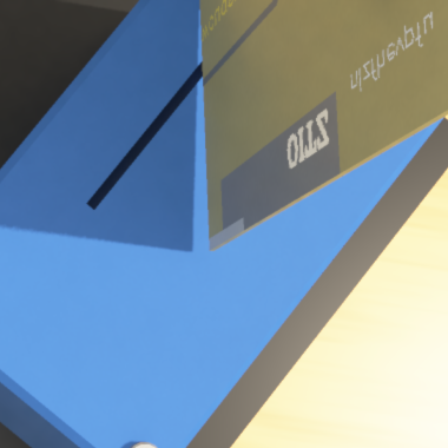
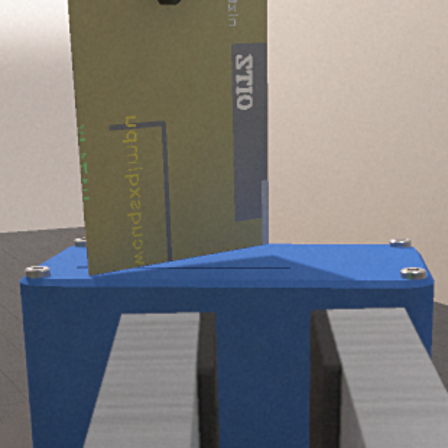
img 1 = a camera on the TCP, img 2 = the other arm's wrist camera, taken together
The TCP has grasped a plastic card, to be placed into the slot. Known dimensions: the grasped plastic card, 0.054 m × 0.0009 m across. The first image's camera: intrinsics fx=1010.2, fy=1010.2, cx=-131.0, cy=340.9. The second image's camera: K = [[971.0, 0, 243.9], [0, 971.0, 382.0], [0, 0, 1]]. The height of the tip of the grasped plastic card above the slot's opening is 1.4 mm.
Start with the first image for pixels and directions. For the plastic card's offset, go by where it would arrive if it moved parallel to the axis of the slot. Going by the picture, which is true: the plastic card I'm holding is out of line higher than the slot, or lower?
lower

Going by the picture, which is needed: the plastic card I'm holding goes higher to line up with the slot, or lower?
higher

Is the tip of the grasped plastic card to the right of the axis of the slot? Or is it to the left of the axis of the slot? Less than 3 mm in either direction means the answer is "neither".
Right

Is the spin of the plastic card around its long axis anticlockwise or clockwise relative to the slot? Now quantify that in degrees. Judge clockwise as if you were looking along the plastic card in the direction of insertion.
Anticlockwise, 39.5°

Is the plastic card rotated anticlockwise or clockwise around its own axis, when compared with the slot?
Anticlockwise

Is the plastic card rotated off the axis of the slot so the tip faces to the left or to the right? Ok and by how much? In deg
Right, 3.5°

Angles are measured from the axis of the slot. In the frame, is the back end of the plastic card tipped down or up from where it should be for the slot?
up

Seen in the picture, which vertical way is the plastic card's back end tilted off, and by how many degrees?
Up, 2.7°
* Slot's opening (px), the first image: (181,94)
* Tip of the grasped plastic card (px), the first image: (205,106)
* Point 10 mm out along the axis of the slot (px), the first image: (202,77)
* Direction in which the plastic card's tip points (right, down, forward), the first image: [0.01, 0.10, 0.99]
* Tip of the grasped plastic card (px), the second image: (183,259)
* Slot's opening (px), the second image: (182,267)
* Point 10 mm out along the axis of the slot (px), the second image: (181,228)
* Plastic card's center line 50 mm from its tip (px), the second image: (175,56)
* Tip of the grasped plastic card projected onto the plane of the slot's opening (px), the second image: (183,264)
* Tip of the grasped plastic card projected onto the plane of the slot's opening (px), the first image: (202,108)

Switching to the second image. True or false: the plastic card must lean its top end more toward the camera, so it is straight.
False

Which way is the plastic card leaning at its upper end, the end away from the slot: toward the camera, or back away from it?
Toward the camera
